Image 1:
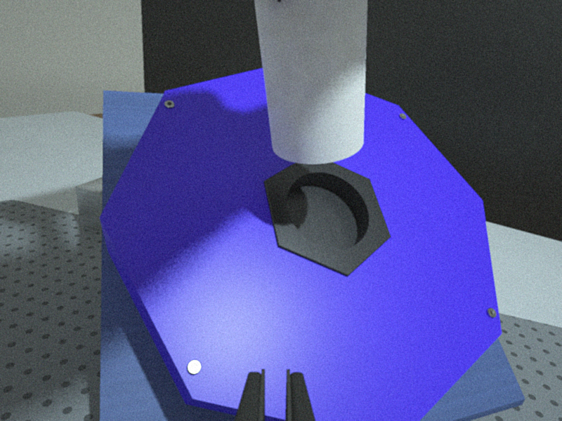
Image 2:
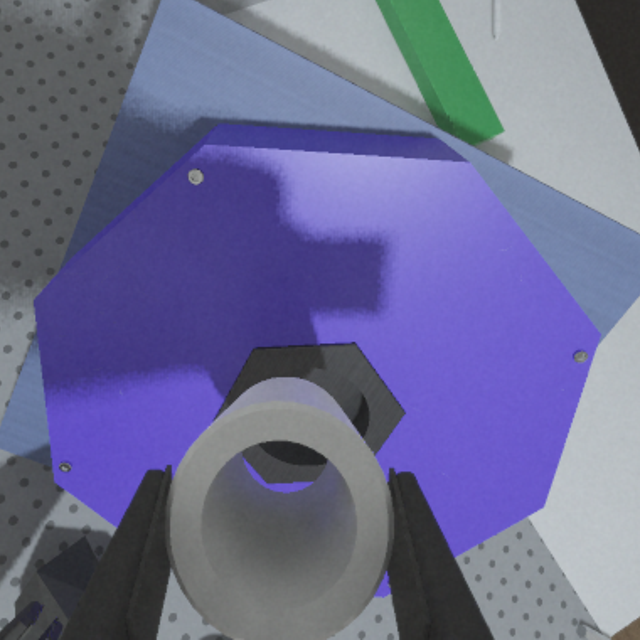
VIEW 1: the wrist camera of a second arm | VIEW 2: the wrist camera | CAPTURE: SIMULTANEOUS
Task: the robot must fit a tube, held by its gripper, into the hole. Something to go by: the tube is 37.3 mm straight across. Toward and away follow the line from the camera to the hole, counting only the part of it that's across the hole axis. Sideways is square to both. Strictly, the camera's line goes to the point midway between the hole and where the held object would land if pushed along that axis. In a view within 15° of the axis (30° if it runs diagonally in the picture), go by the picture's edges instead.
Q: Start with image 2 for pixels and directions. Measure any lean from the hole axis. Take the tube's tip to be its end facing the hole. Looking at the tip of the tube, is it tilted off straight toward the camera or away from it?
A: Away
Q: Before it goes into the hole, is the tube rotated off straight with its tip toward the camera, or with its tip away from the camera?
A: It's rotated with its tip away from the camera.
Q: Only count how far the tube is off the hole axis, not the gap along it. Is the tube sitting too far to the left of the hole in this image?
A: Yes
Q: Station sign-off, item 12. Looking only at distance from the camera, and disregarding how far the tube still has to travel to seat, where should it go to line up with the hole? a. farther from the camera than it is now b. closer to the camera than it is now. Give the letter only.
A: a
